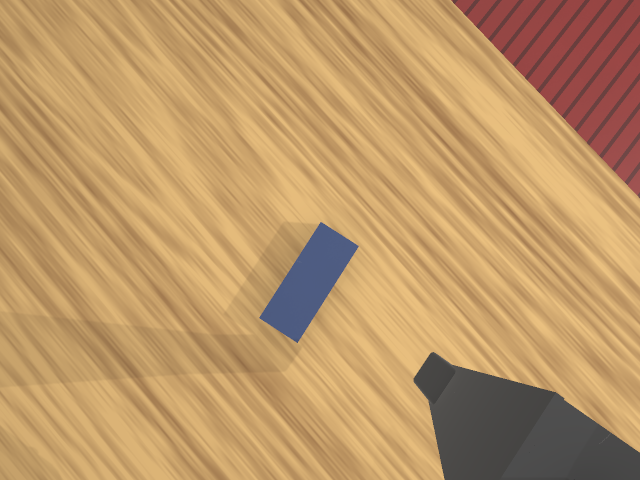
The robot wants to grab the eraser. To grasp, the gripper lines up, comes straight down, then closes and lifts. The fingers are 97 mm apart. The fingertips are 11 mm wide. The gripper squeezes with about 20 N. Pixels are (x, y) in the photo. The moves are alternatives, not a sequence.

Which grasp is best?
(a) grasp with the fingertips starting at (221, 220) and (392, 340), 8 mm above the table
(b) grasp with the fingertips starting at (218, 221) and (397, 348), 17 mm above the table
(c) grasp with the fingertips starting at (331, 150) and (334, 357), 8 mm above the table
(a)

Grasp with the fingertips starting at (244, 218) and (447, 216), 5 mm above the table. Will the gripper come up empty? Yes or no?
Yes

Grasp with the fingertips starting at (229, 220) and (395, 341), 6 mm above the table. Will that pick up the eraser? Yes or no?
Yes

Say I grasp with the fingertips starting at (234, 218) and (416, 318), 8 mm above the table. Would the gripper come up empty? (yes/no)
no

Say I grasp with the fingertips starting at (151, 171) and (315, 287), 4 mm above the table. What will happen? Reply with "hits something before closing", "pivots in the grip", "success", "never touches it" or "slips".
hits something before closing

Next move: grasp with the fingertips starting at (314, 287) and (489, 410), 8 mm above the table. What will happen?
A finger hits the eraser on the way in.
